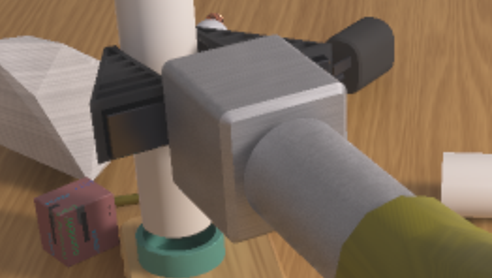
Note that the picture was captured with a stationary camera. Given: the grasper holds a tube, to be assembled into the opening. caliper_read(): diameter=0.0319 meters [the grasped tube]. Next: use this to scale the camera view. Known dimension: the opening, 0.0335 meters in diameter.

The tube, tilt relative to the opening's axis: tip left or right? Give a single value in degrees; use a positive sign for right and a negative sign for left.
0
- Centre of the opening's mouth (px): (179, 231)
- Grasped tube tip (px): (177, 219)
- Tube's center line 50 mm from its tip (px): (166, 119)
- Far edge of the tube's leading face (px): (175, 201)
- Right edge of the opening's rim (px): (215, 228)
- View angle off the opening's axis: 59°
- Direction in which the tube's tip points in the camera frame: [0.00, 0.78, 0.62]
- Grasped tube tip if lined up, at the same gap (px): (178, 219)
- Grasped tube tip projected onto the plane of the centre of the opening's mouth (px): (178, 231)
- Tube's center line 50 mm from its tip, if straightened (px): (166, 119)
